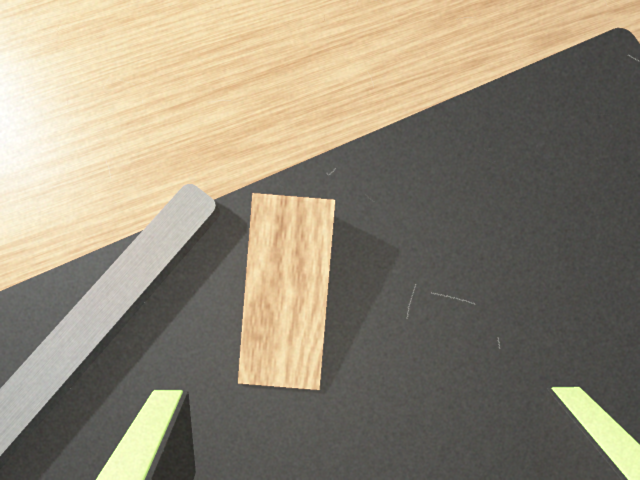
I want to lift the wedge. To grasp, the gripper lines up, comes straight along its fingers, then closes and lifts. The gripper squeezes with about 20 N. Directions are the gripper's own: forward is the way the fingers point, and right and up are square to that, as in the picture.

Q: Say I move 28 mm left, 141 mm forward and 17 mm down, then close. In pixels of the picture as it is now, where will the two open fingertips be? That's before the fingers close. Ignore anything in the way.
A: (207, 278) and (359, 277)

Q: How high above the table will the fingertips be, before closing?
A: 25 mm

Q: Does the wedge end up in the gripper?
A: No

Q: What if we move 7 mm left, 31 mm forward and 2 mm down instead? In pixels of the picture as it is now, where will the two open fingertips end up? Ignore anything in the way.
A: (195, 367) and (466, 365)

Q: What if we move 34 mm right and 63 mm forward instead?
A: (328, 312) and (549, 311)

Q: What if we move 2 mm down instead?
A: (193, 437) and (536, 433)

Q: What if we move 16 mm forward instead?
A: (207, 391) and (510, 389)

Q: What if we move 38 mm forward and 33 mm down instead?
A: (227, 436) and (471, 434)

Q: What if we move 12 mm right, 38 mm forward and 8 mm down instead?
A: (259, 371) and (514, 369)

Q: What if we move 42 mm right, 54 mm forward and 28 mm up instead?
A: (353, 247) and (597, 247)
